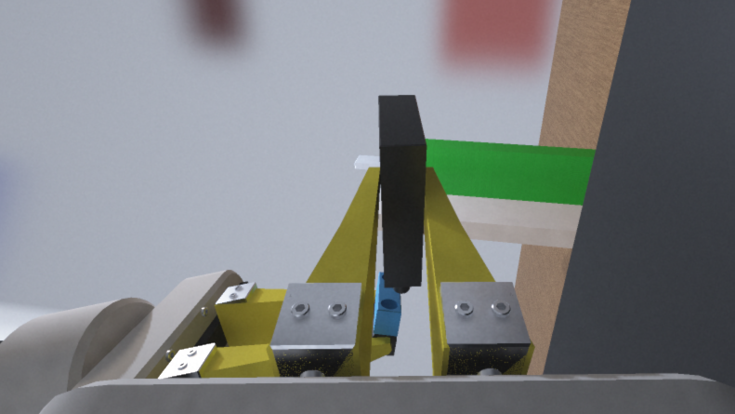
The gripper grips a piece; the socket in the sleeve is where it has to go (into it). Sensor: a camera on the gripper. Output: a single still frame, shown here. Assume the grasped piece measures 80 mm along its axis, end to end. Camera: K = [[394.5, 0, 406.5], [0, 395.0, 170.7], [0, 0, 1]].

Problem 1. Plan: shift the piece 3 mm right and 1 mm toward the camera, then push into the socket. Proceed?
No. That move goes the wrong way. Tilt the piece's tail end 7.3 degrees right and 20.2 degrees away from the camera, pivoting on its leading end. Twist it 3.2 degrees clockwise, as seen from its tail end. Move the piece 3 mm left and 1 mm toward the camera. Then guide it straight in.
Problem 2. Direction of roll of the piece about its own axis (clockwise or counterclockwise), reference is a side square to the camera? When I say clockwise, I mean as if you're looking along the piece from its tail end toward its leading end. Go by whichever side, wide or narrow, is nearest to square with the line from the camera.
Counterclockwise
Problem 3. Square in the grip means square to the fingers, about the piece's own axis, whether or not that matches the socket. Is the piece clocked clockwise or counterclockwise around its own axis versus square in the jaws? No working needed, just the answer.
Counterclockwise
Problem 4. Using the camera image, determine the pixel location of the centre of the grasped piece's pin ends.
(400, 268)
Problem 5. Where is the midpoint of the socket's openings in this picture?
(389, 290)
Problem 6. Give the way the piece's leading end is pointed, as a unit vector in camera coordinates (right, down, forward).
[-0.01, 0.84, 0.54]
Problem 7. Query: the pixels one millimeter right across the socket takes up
2.0
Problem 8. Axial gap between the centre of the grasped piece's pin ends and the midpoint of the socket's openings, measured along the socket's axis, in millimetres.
12 mm
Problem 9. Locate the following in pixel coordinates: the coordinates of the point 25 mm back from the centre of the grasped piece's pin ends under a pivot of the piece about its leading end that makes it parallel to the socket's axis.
(408, 219)
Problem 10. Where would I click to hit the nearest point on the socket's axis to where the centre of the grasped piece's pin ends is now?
(393, 267)
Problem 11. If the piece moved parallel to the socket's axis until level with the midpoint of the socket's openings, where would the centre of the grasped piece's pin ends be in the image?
(396, 290)
